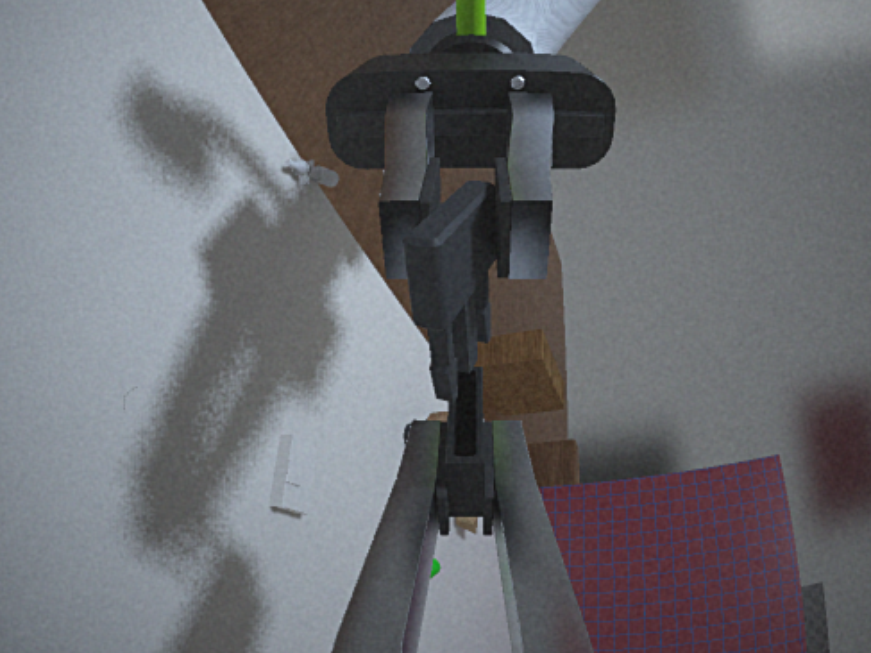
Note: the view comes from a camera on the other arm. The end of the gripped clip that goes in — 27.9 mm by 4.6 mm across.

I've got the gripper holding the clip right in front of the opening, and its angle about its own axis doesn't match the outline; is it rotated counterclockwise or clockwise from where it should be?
It's rotated 21° clockwise from where it should be.
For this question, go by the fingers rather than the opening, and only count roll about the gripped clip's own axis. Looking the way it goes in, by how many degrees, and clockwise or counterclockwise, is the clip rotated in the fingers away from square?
It's rotated 21° clockwise away from square.
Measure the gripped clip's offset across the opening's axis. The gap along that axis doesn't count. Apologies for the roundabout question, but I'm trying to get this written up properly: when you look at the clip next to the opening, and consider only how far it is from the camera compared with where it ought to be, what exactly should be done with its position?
Move it closer to the camera
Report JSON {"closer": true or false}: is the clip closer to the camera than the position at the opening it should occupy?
{"closer": false}
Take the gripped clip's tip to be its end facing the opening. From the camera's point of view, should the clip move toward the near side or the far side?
Toward the near side.
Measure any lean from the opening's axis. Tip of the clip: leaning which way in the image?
Right
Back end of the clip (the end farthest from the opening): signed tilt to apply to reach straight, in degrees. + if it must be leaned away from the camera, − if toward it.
-2°
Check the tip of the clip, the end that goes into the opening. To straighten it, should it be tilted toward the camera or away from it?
Away from it
